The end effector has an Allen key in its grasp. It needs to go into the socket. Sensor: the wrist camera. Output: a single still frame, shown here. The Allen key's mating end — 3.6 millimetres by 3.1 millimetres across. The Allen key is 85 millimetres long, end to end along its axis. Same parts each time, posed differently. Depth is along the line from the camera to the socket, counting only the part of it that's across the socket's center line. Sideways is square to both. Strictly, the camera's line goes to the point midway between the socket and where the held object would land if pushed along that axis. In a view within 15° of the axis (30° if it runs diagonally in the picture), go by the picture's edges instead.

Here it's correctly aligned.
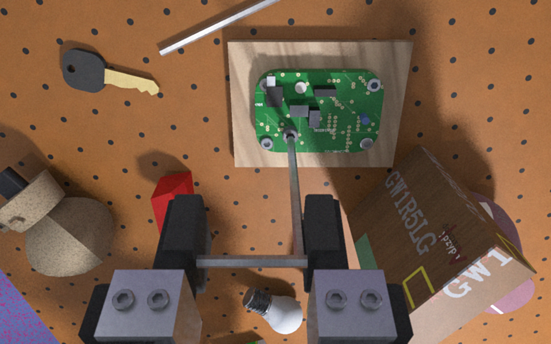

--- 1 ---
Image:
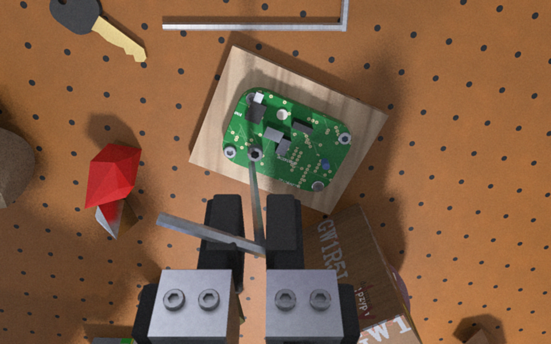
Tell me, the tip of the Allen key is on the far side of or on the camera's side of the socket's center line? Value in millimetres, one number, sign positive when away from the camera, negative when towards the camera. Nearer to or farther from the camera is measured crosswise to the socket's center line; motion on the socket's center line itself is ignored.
3.0
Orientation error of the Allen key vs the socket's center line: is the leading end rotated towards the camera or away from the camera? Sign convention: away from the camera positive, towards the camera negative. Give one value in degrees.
9
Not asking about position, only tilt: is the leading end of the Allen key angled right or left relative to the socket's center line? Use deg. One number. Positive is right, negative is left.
-3
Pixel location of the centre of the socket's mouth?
(255, 154)
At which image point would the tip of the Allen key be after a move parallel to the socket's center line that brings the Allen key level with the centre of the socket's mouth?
(251, 160)

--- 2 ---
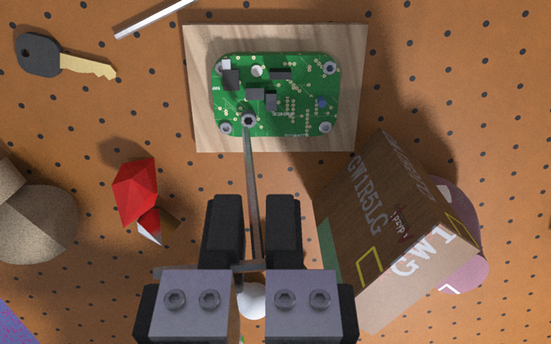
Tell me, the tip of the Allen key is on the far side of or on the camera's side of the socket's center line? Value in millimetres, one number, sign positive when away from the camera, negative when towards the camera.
1.5
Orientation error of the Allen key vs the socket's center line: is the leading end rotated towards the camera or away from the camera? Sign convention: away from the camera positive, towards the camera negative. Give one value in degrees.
-3
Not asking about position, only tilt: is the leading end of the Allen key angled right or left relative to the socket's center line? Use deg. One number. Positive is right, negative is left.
-6
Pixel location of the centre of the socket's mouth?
(248, 121)
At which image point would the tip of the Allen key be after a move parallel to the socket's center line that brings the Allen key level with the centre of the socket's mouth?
(246, 123)

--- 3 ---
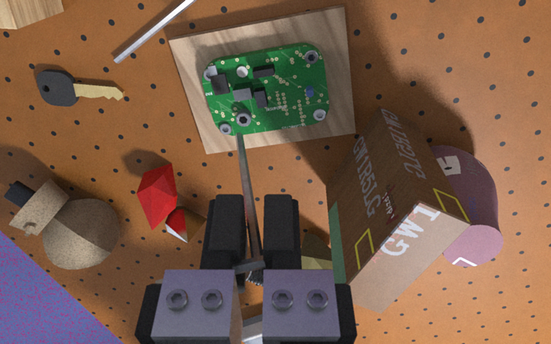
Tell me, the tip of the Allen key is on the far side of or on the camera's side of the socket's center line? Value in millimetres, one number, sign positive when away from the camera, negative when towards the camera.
0.3
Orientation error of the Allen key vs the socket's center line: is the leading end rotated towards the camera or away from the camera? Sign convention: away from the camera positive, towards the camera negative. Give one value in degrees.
5
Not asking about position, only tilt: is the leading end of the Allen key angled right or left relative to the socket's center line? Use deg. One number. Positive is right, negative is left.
-11
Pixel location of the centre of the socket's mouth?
(243, 120)
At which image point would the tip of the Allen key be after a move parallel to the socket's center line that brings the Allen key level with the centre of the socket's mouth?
(243, 120)

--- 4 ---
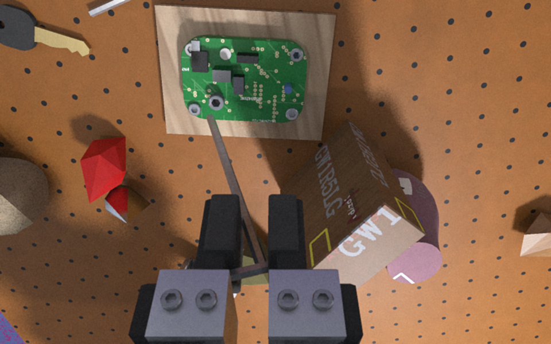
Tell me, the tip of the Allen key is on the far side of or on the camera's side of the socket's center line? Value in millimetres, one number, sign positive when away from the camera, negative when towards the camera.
0.0
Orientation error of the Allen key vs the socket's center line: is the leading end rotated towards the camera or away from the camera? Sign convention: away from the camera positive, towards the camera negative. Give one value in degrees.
-3
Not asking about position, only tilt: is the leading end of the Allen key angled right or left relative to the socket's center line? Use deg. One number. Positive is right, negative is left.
-21
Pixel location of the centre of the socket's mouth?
(215, 103)
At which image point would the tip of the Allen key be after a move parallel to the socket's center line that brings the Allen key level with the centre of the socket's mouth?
(215, 103)

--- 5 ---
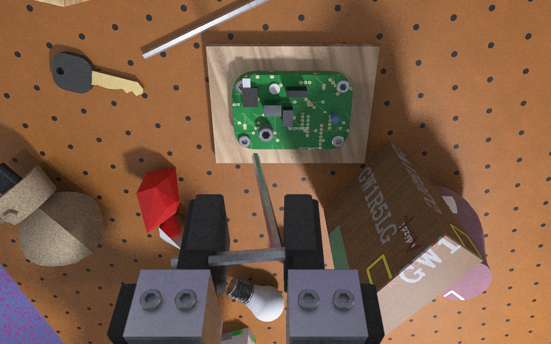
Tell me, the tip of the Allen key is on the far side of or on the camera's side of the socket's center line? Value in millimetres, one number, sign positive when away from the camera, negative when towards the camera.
4.2
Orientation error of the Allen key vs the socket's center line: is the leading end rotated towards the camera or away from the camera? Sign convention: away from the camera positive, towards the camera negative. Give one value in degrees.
9
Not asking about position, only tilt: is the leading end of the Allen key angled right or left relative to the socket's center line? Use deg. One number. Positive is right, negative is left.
-7
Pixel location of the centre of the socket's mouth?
(265, 135)
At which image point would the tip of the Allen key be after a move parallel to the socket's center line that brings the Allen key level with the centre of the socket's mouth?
(256, 142)

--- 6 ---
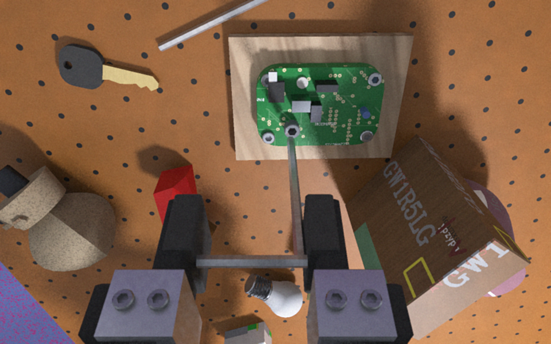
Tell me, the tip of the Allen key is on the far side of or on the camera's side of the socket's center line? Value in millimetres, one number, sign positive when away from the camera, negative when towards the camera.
1.0
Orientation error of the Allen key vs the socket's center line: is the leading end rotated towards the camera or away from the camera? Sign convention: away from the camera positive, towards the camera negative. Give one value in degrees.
4
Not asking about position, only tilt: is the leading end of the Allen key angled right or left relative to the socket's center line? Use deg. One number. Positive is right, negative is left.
1
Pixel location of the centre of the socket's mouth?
(292, 131)
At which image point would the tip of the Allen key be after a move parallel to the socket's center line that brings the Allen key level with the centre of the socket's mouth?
(289, 134)

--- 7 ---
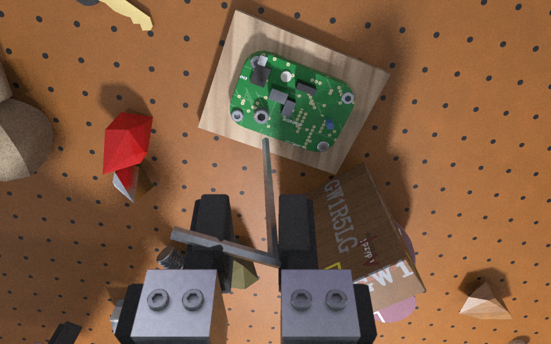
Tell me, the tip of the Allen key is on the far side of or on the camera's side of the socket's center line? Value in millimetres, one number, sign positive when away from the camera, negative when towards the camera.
4.1
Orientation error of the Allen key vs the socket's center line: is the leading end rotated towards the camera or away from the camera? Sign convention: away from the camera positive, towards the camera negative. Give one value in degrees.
2
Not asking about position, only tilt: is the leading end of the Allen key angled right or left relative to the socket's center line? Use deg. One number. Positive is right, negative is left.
-2
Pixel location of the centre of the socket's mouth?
(261, 117)
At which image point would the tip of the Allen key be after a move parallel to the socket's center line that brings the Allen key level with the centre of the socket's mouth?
(265, 125)
